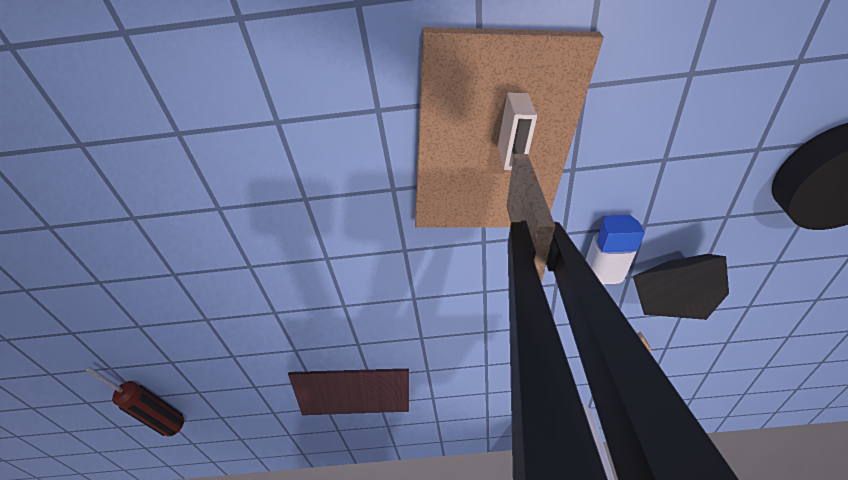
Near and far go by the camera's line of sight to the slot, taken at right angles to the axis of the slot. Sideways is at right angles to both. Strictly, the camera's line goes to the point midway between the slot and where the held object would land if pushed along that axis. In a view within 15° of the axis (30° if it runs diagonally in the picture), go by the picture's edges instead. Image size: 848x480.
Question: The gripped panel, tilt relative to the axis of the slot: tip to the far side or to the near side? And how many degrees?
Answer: 5° to the far side
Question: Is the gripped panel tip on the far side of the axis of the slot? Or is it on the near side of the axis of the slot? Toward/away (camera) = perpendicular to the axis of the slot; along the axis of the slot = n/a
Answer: Near side
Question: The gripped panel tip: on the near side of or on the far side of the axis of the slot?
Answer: Near side
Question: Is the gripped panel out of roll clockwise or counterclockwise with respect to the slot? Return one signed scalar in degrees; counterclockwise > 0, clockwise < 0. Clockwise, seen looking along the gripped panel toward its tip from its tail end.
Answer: 2
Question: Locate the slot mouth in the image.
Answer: [519, 143]
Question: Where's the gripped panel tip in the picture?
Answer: [516, 180]
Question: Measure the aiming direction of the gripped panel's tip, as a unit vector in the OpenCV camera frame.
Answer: [-0.03, -0.64, 0.76]
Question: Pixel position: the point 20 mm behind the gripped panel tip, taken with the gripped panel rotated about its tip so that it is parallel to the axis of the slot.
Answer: [527, 218]
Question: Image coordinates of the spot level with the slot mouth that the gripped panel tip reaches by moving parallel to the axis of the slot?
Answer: [504, 138]
